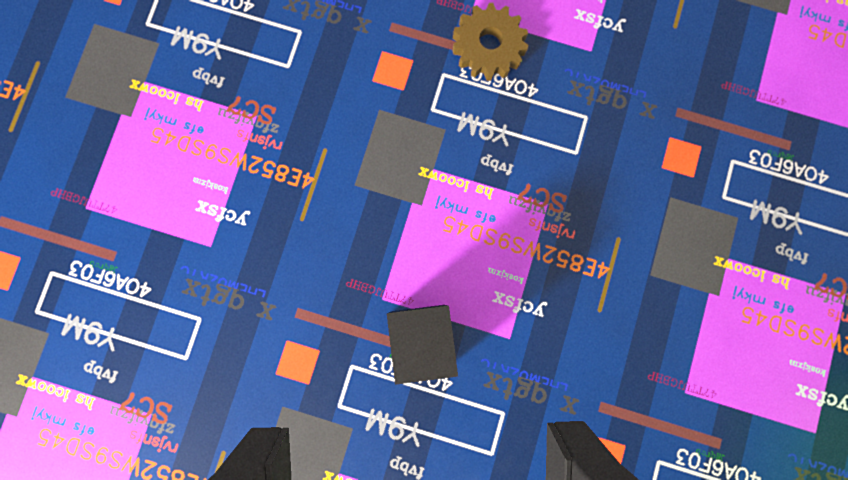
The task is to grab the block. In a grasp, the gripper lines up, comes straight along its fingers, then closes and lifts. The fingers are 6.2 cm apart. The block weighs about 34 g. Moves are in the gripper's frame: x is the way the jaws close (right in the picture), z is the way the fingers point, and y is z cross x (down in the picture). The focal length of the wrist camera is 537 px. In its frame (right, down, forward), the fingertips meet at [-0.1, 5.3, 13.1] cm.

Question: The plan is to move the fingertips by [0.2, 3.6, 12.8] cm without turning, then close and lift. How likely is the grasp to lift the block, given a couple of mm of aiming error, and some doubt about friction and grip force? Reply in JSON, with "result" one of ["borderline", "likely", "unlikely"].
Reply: {"result": "borderline"}
